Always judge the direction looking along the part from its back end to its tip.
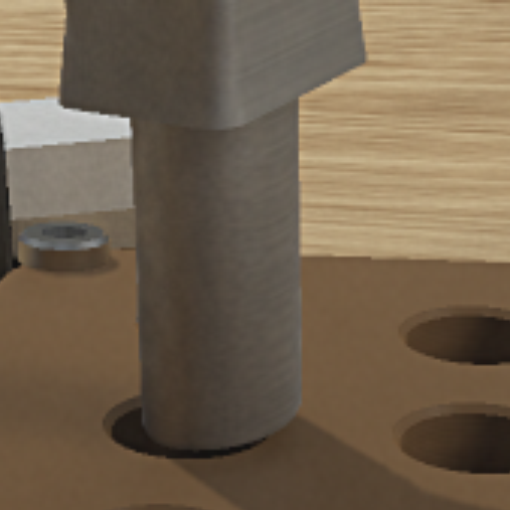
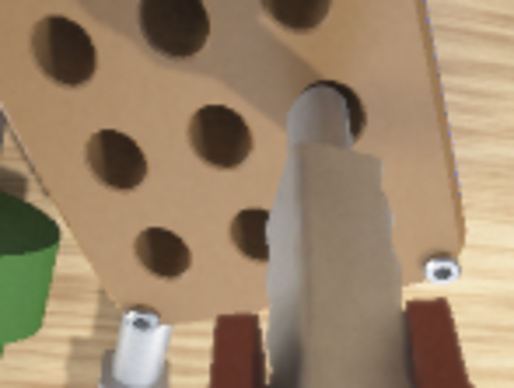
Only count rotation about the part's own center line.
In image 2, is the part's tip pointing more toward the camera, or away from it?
away
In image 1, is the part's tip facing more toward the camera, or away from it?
away
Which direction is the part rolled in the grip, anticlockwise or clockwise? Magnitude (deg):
19.2 degrees clockwise
